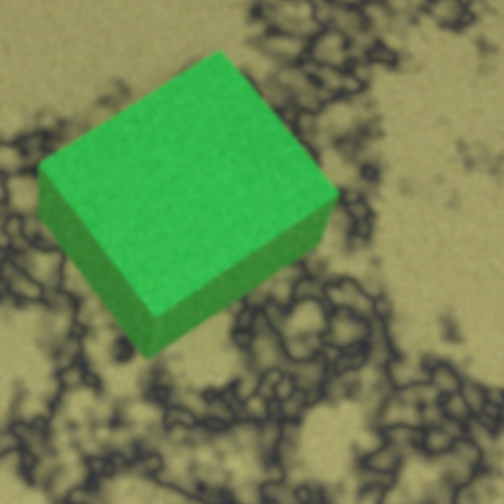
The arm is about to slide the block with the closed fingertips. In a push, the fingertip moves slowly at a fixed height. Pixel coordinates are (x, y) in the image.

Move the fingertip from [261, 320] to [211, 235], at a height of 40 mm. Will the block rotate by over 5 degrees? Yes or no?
No
